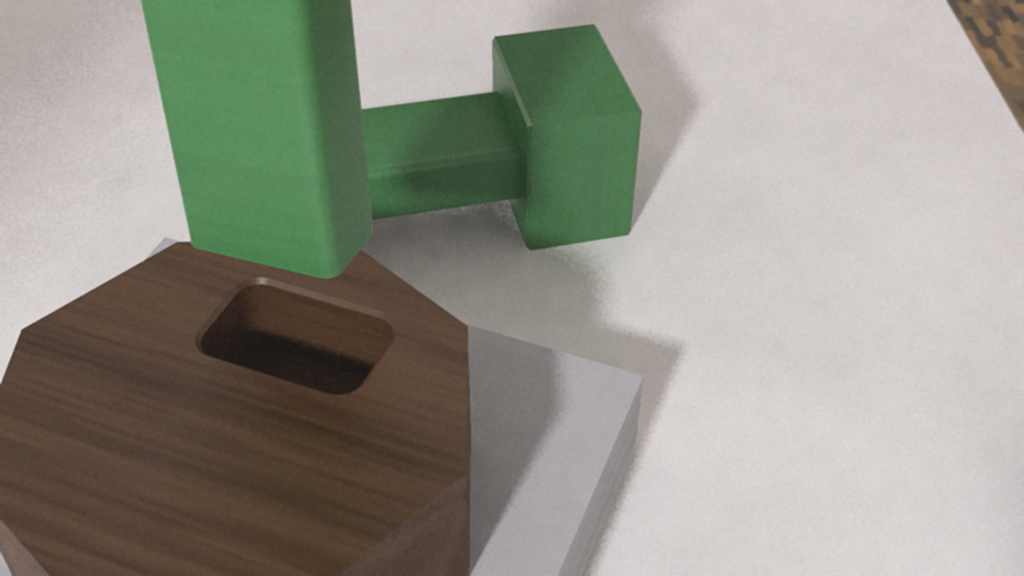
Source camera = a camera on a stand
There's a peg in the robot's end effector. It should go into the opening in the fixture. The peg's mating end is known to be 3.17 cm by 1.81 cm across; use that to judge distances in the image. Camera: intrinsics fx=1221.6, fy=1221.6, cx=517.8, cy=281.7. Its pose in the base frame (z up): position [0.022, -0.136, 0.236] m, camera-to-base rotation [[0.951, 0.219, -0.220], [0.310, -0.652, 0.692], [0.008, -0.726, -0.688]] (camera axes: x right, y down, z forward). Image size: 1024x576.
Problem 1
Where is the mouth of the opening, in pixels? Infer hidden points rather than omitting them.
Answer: [296, 333]
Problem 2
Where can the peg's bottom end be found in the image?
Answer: [282, 236]
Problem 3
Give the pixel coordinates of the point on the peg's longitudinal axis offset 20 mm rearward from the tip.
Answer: [268, 145]
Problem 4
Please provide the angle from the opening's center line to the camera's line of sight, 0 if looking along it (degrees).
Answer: 45
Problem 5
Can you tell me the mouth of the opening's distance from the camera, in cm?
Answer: 25.0 cm
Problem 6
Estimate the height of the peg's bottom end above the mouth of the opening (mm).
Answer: 23
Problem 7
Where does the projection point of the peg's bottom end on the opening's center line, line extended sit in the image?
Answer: [282, 247]
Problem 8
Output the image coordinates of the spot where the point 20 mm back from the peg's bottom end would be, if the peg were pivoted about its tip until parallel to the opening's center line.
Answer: [268, 152]
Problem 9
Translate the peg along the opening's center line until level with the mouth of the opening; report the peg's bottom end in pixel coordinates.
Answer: [296, 322]
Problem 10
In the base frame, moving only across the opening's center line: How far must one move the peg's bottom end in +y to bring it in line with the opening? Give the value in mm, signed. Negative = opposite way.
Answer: -3
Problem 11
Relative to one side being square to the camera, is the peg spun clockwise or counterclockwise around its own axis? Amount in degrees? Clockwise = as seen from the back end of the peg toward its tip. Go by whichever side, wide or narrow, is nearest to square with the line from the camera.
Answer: 35° clockwise
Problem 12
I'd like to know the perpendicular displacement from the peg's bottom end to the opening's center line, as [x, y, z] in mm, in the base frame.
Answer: [1.4, -2.9, 0.0]
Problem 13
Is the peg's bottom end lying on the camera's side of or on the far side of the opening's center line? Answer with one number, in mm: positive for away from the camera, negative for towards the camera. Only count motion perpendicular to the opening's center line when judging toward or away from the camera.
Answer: 3
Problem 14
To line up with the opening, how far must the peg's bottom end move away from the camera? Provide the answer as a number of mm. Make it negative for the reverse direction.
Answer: -3
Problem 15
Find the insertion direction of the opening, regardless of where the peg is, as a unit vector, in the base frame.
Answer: [0.00, 0.00, -1.00]
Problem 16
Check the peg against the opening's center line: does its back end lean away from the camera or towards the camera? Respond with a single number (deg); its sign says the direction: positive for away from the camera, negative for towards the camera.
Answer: 6
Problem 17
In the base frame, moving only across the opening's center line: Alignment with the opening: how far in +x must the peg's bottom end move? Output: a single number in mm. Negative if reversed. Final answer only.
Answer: 1
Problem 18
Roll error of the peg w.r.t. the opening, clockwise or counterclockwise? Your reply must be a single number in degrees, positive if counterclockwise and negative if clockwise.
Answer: 0
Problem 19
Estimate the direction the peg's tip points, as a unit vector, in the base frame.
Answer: [0.05, -0.10, -0.99]
